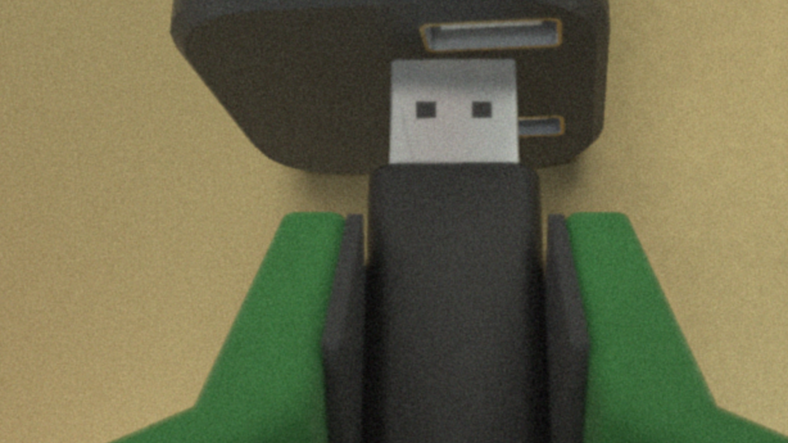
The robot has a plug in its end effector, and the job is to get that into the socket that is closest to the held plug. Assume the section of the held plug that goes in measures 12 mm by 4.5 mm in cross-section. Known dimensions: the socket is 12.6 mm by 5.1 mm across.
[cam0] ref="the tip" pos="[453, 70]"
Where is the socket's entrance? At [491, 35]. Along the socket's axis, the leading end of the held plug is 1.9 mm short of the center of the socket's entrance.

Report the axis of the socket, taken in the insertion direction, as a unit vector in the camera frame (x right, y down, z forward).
[0.00, -0.95, 0.32]
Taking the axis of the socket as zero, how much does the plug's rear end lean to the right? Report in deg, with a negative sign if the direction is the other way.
0.5
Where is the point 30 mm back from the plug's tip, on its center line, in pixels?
[455, 367]
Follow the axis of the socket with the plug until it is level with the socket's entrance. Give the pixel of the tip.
[453, 52]
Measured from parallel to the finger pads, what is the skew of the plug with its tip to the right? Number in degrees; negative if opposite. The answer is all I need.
-0.4
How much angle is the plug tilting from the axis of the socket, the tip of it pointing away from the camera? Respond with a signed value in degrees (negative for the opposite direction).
5.7
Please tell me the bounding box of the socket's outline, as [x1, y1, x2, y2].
[423, 19, 557, 50]
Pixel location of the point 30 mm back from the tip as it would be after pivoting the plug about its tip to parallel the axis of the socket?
[453, 375]
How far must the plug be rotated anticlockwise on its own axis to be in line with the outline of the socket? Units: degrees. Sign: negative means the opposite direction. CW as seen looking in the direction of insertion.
6.0
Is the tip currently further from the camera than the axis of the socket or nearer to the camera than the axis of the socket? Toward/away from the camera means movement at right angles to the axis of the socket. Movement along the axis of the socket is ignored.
further
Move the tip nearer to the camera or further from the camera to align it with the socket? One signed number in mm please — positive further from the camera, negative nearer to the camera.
-4
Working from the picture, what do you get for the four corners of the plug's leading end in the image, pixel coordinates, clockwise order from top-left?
[391, 58], [515, 57], [513, 81], [393, 82]
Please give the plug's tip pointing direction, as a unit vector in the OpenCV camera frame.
[-0.01, -0.91, 0.42]
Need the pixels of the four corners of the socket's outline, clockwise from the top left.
[423, 26], [556, 19], [557, 44], [430, 50]
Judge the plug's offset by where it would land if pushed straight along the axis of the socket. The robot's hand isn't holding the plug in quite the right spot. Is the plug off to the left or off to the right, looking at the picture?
It's off to the left.
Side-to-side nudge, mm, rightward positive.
4 mm
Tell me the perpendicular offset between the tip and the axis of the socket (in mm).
5 mm
